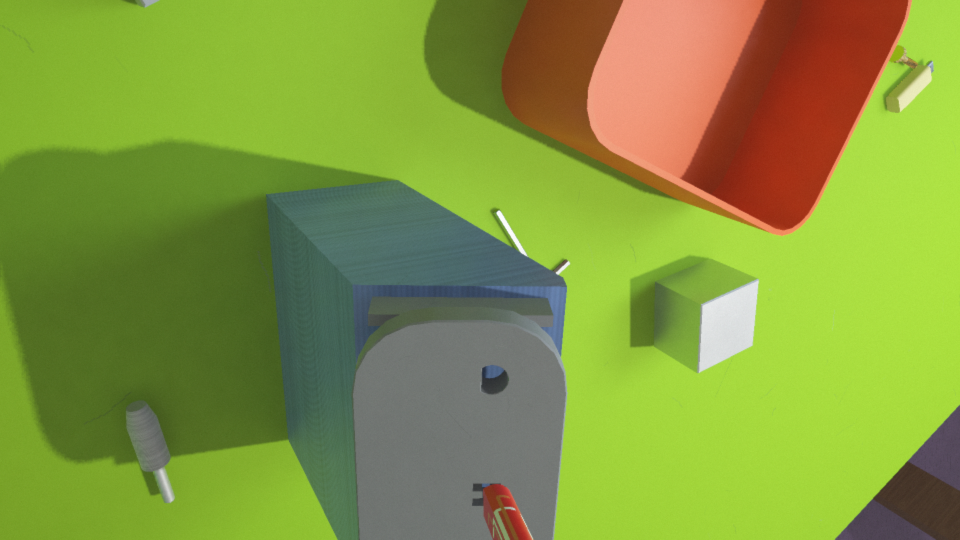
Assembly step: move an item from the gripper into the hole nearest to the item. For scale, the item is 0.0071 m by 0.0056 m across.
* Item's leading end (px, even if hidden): [492, 499]
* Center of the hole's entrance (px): [491, 380]
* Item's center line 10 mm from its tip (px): [507, 532]
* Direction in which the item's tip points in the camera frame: [-0.24, -0.26, 0.93]
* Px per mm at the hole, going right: 4.4
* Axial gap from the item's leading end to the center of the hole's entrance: 30.6 mm
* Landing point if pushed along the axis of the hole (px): [484, 407]
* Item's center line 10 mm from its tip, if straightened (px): [496, 538]
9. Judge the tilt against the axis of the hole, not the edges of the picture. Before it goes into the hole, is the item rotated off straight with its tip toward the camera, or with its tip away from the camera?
It's rotated with its tip away from the camera.
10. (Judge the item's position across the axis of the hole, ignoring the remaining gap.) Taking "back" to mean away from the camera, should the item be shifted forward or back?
forward
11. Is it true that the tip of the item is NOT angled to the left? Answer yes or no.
no
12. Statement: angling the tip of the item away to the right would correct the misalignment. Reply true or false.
true
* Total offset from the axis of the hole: 7.5 mm
